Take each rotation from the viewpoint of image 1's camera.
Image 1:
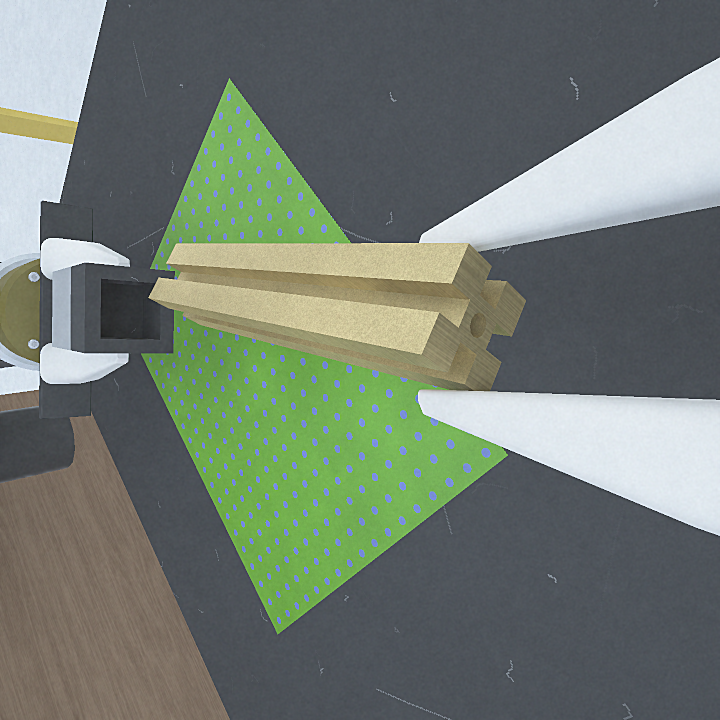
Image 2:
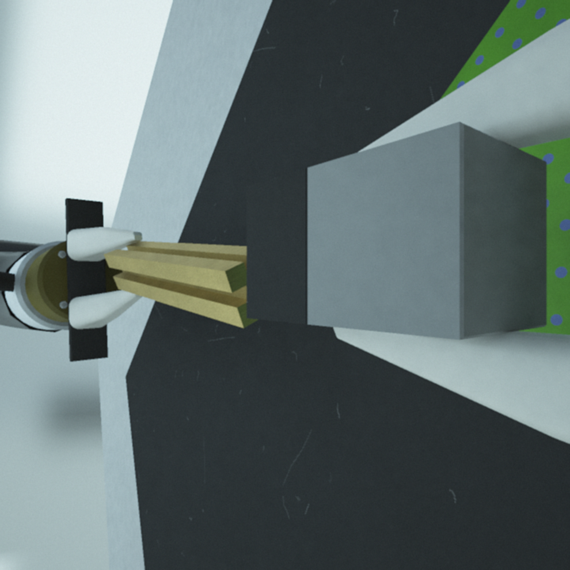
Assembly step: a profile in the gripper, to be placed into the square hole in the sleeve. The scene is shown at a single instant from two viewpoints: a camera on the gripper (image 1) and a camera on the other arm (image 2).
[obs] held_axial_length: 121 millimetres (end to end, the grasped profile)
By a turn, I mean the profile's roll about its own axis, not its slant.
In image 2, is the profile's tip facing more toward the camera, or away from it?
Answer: toward
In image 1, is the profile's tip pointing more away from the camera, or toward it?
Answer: away
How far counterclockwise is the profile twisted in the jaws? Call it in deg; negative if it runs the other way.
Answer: -23
